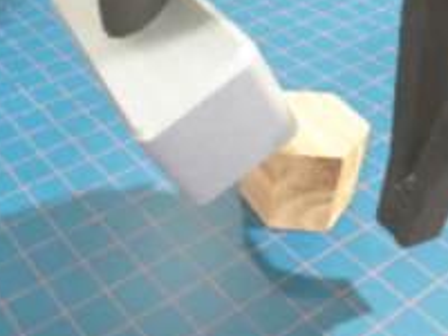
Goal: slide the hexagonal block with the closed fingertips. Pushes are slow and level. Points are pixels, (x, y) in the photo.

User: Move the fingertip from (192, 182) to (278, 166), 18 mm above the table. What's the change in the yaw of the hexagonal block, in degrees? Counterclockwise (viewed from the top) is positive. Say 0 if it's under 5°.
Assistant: 0
